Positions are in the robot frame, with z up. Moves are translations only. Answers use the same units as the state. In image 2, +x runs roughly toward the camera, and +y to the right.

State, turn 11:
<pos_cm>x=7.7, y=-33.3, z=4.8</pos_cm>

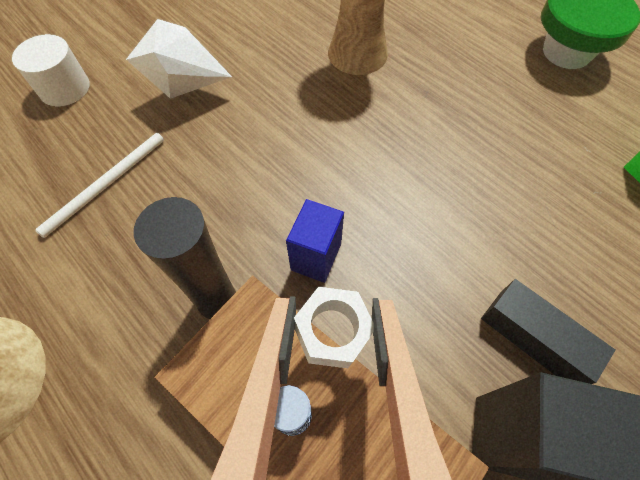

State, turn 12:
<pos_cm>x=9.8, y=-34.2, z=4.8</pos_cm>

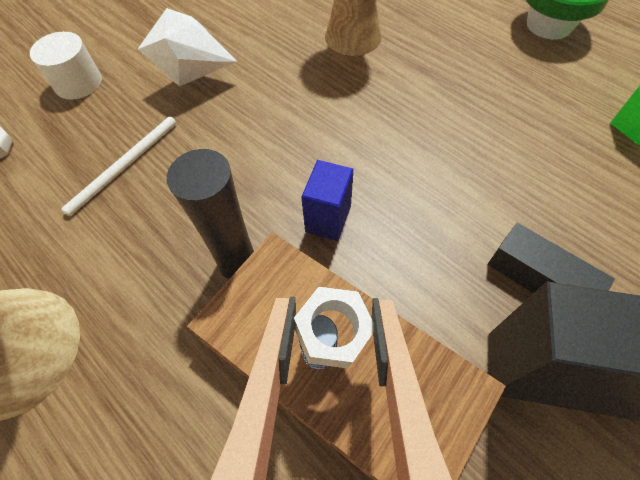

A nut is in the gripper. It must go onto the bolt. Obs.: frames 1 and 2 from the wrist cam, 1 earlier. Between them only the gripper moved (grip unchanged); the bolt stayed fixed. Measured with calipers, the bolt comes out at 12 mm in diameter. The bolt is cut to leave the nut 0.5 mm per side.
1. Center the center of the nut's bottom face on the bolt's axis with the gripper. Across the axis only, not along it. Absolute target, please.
x=9.7, y=-34.6, z=4.8
